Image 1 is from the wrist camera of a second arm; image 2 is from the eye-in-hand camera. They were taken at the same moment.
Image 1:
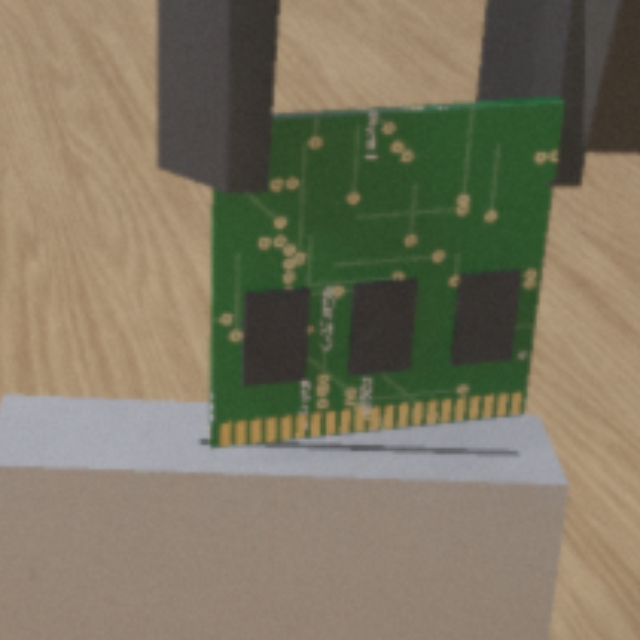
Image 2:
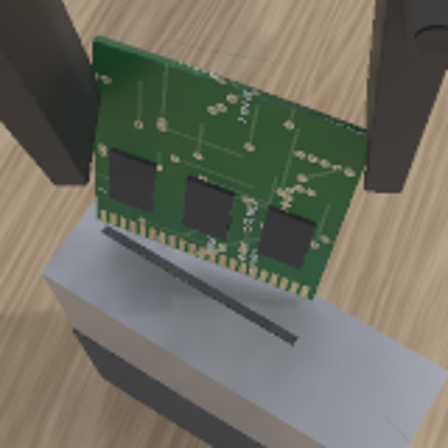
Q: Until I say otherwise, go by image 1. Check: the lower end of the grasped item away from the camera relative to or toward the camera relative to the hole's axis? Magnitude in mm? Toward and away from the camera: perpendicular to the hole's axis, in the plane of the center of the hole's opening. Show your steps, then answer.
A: Image 1: lower end at [369, 429], hole at [361, 447]
Image 2: lower end at [204, 256], hole at [196, 283]
Let g be the gap along the axis, d the offset away from image 1's camera, and s the offset to the right in image 1
s ≈ 0.9 mm
In image 1 it looks 2.5 mm out along the axis: 0.92 g + 0.4 d = 2.5
In image 2 it looks 4.7 mm out along the axis: 0.38 g - 0.61 d + 0.7 s = 4.7
Solving: g = 4.4 mm, d = -3.9 mm
=> toward, 3.9 mm
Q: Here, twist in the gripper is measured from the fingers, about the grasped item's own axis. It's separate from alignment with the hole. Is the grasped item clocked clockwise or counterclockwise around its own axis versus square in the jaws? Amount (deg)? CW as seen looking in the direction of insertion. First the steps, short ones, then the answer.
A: Across its lower end, its midline runs from [211, 446] to [520, 413]
Square in the fingers, that would run from [226, 470] to [501, 391]
So it's rolled about 16° clockwise
=> clockwise, 16 degrees
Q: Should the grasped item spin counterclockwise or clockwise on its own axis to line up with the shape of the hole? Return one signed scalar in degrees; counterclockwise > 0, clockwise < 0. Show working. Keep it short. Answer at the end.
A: Across its lower end, its midline runs from [211, 446] to [520, 413]
Matched to the hole, that would run from [208, 427] to [527, 430]
So it's rolled about 12° counterclockwise
=> -12
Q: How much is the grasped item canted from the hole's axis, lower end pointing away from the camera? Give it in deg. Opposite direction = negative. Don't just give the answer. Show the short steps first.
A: If it were straight, the grasped item would be seen about 67° from end-on
It's seen about 56° from end-on
Its rear end leans 67 - 56 = 11° toward the camera, so its lower end points away from the camera
=> 11
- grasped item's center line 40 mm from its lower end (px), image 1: [389, 156]
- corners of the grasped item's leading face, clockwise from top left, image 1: [210, 442], [518, 409], [522, 416], [212, 449]
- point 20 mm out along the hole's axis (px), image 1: [372, 309]
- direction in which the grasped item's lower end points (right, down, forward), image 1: [-0.07, 0.82, 0.57]
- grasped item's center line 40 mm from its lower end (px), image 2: [227, 112]
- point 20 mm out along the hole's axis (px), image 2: [188, 238]
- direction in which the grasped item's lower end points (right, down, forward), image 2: [-0.20, 0.46, 0.87]
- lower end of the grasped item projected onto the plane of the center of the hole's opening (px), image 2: [205, 265]
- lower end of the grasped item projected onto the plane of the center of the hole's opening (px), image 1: [367, 459]
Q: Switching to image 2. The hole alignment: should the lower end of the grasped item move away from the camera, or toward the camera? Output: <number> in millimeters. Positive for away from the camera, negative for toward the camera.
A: -3.3
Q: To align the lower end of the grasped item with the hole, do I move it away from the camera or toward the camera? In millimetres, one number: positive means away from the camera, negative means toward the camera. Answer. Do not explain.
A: -3.3
